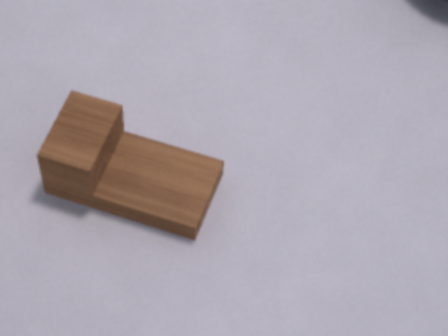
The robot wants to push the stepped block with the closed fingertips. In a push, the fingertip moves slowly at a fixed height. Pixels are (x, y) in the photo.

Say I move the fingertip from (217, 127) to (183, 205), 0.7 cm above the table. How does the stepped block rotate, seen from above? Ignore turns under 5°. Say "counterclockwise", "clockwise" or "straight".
clockwise
